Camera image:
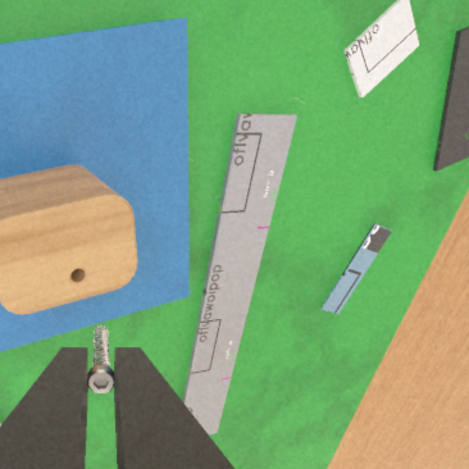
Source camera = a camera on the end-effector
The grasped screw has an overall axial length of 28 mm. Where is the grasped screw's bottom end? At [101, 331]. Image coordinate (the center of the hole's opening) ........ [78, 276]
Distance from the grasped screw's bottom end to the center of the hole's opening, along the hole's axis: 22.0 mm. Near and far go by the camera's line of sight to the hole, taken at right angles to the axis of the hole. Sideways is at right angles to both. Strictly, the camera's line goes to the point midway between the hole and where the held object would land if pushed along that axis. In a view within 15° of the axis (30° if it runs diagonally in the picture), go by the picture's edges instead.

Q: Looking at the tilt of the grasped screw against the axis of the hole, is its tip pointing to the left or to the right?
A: Right

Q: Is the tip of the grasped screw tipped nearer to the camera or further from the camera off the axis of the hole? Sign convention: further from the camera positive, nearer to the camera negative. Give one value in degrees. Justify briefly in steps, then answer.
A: Tip at [101, 331]
20 mm back along its center line: [101, 365]
If it were straight, that would be at [127, 375]
The difference has a component of 18.5 px nearer to the camera
At about 3.03 px/mm, that's 18.5 / 3.03 = 6.1 mm
Its rear end leans asin(6.1 / 20) = 18° that way, so its tip points further from the camera
=> +18

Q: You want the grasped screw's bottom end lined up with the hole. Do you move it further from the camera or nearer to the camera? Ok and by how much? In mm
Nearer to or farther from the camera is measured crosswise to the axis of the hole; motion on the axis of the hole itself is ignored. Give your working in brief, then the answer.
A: Tip at [101, 331], hole at [78, 276]
Gap along the axis ≈ 22.0 mm
Pushed straight in, it lands at [79, 295]
Its miss has a component of 16.2 px further from the camera
Scale that way ≈ 2.68 px/mm
Offset = 16.2 / 2.68 = 6.0 mm
=> 6.0 mm nearer
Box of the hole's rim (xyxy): [71, 269, 85, 283]
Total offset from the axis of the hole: 6.7 mm
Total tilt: 21°
